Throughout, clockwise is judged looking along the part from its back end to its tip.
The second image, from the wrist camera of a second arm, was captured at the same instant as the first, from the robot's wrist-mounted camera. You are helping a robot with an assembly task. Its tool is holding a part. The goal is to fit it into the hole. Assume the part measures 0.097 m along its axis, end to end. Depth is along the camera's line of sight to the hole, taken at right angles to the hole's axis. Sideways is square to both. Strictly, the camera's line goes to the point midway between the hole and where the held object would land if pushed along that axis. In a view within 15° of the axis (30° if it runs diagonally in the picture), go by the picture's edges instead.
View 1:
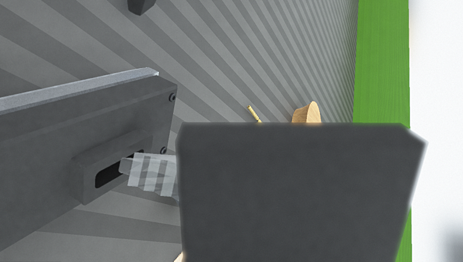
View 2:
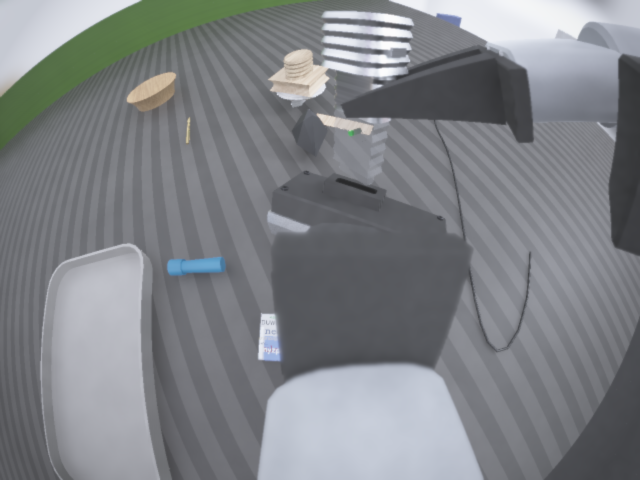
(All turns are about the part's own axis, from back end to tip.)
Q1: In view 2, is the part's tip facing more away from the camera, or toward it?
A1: away

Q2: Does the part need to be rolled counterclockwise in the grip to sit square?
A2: yes
